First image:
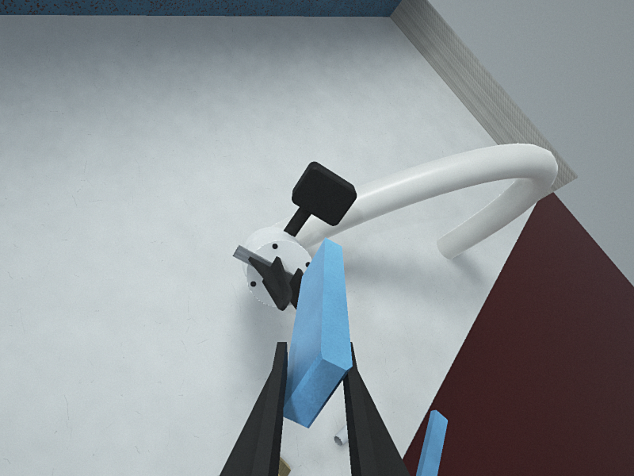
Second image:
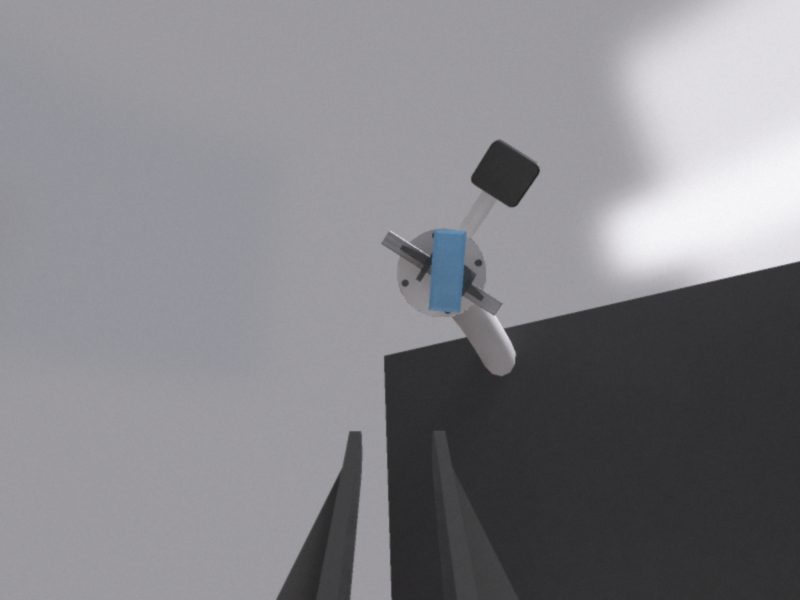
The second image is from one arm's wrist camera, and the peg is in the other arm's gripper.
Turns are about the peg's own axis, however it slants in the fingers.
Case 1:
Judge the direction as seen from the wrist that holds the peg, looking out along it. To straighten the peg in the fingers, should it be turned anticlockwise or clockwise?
anticlockwise

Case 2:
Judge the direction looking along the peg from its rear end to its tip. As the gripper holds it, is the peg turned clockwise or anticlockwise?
clockwise

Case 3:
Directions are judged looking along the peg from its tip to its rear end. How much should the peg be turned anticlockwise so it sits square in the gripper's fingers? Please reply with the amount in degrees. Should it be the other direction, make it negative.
-28.7
